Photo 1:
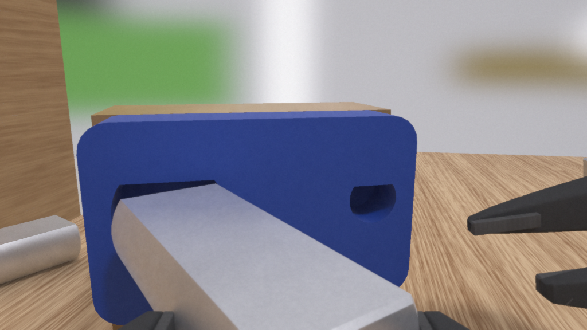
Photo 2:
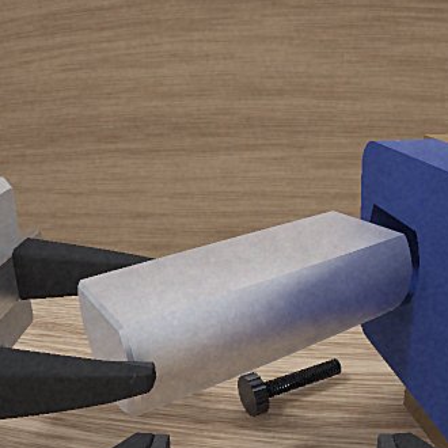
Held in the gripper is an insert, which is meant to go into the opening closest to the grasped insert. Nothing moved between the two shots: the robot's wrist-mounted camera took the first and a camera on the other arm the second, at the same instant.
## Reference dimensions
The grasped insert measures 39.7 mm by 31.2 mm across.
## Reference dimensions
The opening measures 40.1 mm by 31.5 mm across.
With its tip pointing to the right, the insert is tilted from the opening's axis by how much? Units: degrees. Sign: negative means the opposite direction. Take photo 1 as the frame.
-22
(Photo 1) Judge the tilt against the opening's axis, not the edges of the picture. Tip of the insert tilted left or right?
Left
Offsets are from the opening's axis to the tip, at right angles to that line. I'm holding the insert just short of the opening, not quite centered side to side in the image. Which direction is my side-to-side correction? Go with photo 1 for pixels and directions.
Leftward.
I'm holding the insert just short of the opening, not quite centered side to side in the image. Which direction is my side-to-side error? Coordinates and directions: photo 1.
Rightward.
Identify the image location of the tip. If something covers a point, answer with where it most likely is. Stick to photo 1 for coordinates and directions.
(171, 221)
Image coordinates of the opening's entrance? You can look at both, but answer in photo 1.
(169, 212)
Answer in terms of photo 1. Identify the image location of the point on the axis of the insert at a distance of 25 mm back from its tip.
(200, 247)
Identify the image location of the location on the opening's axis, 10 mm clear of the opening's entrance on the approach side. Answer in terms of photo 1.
(168, 222)
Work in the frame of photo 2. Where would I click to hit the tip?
(368, 253)
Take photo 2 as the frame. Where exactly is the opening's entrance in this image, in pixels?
(391, 249)
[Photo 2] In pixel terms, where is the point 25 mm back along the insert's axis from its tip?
(309, 274)
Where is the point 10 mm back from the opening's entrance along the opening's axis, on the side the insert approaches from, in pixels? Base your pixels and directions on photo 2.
(364, 252)
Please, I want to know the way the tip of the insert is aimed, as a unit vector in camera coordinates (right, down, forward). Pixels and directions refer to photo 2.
[0.81, -0.24, 0.53]
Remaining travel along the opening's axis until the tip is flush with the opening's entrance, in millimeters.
8.8 mm
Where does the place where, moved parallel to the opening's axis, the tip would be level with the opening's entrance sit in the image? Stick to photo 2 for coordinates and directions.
(393, 251)
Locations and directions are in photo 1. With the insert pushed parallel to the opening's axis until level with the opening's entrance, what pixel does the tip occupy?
(173, 213)
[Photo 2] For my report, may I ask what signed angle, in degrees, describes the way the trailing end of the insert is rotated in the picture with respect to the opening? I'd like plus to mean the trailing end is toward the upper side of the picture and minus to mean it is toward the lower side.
-10°
